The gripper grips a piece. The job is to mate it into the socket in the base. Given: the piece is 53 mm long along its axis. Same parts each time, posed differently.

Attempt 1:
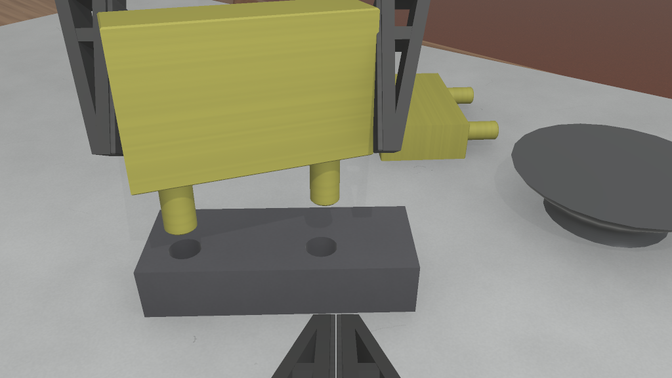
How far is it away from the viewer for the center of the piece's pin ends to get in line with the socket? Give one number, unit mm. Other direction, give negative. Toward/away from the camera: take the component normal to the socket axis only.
5.5
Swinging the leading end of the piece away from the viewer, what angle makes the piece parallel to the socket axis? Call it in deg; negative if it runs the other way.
4
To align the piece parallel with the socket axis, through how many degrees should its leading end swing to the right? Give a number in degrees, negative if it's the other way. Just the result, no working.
1
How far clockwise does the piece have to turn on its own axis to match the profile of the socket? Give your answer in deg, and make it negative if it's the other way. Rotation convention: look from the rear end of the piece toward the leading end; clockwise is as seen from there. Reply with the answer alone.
21
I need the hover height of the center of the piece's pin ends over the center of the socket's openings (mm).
16.0

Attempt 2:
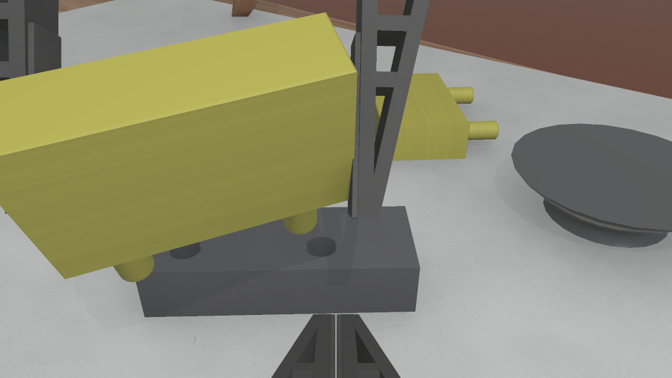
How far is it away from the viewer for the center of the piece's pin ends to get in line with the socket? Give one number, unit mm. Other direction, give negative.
21.3
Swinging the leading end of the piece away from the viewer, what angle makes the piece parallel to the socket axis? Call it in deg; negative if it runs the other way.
-21
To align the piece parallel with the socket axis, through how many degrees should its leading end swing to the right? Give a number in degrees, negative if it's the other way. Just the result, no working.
-5
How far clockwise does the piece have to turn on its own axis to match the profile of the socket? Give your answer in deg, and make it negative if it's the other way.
17
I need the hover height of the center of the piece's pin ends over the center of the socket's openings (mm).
19.1

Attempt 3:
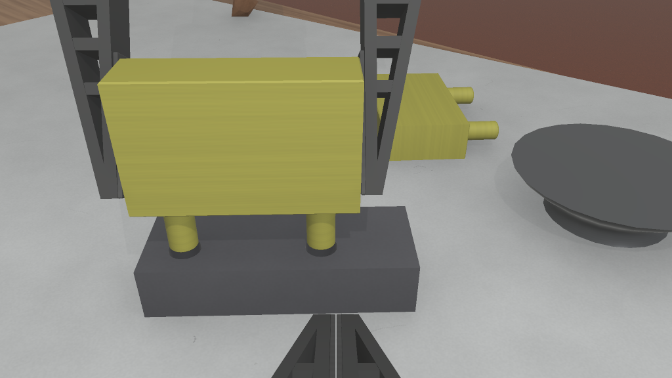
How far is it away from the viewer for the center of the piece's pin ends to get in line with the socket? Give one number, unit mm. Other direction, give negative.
0.0
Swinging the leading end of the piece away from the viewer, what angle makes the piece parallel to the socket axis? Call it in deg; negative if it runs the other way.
0
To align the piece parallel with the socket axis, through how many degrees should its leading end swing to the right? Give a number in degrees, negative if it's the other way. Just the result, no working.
0
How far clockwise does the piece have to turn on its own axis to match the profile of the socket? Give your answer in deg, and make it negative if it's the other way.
0
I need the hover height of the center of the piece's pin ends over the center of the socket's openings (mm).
1.5

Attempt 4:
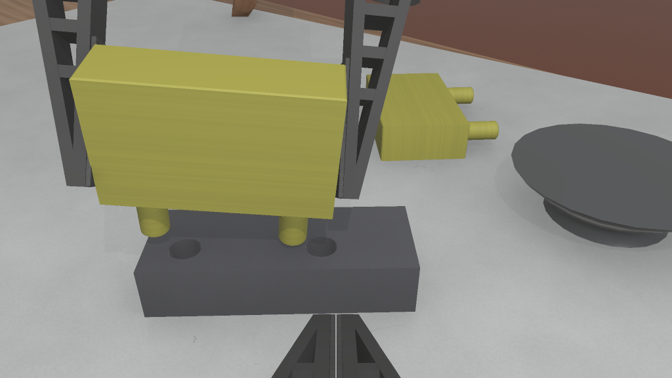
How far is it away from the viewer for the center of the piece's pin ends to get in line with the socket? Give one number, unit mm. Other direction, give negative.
-4.1
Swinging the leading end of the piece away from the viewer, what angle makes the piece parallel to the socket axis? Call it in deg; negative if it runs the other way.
-9
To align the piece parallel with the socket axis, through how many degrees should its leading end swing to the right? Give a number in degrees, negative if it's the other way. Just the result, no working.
3
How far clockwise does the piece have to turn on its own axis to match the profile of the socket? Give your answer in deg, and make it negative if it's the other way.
-1
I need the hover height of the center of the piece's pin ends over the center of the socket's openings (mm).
3.7
